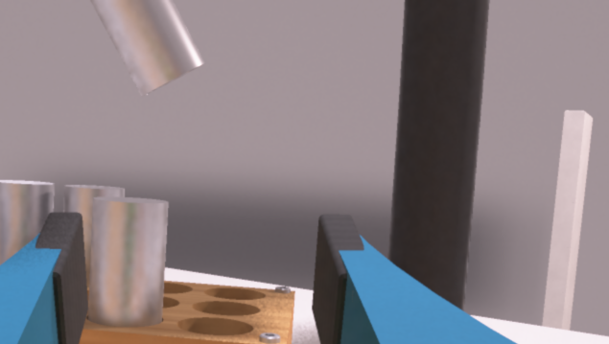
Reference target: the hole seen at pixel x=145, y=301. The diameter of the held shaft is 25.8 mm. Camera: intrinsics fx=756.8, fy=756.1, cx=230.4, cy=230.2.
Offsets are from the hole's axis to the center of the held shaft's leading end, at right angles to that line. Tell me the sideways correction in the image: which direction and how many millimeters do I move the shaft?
Left, 6 mm
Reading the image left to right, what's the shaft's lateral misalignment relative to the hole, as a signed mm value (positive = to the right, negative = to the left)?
+6 mm
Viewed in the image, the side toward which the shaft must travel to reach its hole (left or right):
Left
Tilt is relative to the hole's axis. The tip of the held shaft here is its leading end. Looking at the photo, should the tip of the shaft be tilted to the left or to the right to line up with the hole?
To the left.
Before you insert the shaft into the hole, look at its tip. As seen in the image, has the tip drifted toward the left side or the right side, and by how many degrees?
The right side, 31.3 degrees
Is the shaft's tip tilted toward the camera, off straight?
No.
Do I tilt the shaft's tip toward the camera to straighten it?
Yes.
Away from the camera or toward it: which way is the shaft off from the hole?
toward
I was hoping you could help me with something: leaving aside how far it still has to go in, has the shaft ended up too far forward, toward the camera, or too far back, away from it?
forward
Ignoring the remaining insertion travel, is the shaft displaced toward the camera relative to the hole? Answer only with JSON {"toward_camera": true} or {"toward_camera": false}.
{"toward_camera": true}
